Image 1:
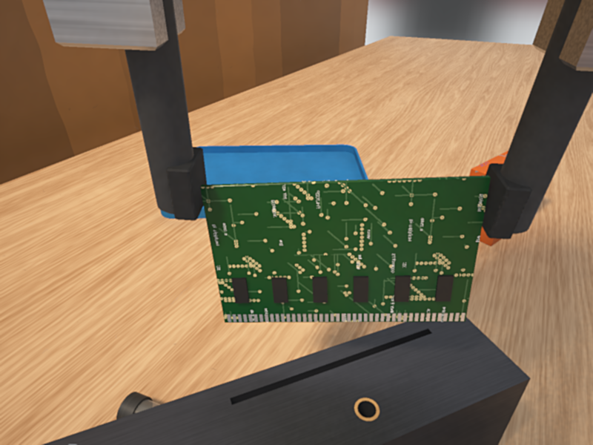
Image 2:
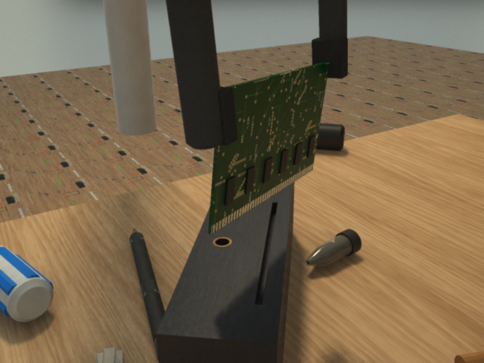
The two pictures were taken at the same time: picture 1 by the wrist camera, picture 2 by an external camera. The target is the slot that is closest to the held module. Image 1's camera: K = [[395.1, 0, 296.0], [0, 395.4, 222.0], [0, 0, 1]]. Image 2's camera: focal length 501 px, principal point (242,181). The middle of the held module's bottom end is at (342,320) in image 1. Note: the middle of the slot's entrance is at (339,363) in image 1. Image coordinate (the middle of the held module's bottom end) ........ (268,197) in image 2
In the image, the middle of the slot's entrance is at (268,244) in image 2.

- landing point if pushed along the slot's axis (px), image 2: (268,244)
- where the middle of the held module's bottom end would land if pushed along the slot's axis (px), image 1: (338,363)
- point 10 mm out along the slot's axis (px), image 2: (268,225)
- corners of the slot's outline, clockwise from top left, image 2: (272,202), (277,203), (262,303), (254,302)
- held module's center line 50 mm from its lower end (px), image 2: (282,84)
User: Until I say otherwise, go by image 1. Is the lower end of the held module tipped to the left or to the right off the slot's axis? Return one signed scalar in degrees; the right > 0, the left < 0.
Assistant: +4
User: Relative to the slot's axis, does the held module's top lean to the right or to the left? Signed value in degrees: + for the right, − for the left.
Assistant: -4
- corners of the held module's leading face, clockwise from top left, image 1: (231,320), (457,318), (459,321), (230,322)
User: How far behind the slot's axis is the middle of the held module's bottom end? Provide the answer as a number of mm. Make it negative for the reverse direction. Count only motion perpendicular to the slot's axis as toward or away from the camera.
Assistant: -0.3
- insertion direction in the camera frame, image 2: [0.01, 0.92, 0.40]
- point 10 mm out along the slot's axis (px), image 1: (340,346)
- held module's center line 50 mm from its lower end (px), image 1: (341,195)
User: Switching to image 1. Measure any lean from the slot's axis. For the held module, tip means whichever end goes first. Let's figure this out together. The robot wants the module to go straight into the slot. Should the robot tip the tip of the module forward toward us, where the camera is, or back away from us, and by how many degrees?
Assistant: Back away from us, 5 degrees.
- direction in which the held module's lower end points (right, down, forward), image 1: [0.06, 0.89, 0.45]
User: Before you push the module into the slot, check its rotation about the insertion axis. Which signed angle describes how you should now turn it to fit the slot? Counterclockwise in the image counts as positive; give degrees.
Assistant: +25°
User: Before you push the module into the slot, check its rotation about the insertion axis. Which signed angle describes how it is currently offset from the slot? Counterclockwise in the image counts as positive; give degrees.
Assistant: -25°
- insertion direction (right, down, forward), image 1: [0.01, 0.85, 0.53]
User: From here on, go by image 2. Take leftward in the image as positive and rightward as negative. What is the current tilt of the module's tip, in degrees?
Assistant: 6°
